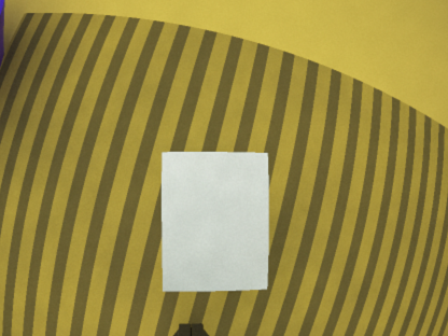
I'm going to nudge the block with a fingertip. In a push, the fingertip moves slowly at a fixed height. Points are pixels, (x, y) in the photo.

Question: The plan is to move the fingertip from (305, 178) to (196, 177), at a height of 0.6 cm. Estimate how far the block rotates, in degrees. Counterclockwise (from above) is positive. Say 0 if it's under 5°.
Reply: 54
